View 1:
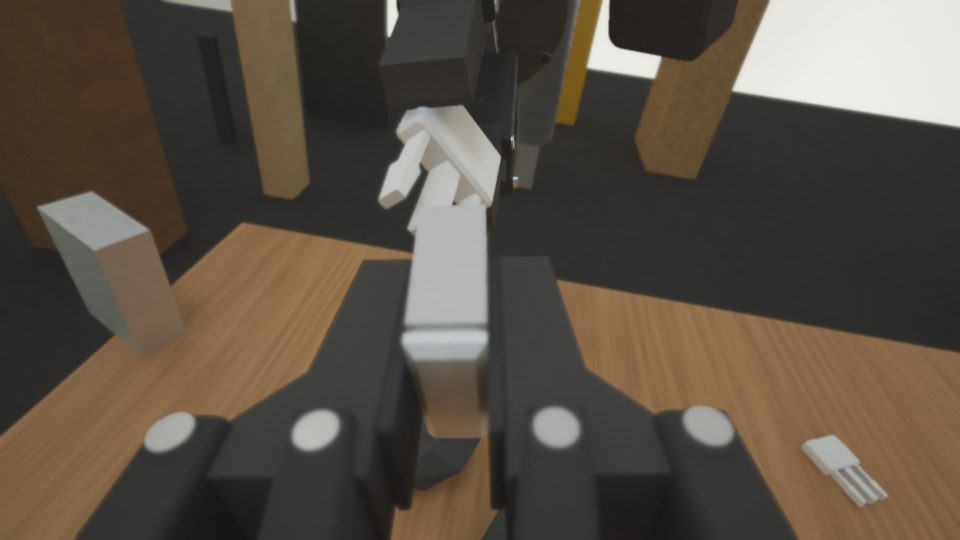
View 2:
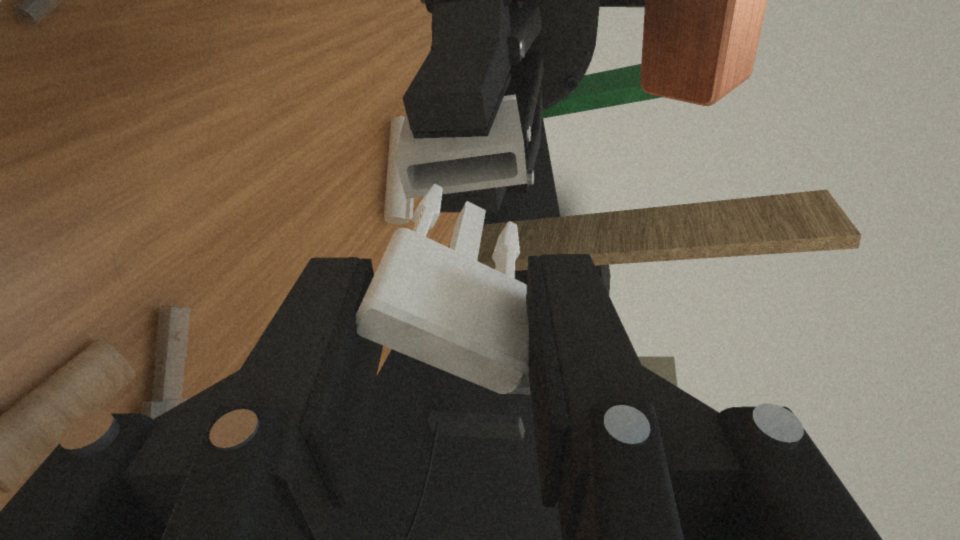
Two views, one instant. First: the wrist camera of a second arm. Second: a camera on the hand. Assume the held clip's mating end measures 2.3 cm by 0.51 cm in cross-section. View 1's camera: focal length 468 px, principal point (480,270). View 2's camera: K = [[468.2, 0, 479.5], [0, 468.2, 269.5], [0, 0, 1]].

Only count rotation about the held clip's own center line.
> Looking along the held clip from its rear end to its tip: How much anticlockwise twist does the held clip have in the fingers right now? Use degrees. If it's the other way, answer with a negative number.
-28
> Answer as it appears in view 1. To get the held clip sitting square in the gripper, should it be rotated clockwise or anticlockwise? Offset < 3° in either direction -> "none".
Clockwise
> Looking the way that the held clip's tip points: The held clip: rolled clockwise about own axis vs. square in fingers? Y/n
Yes
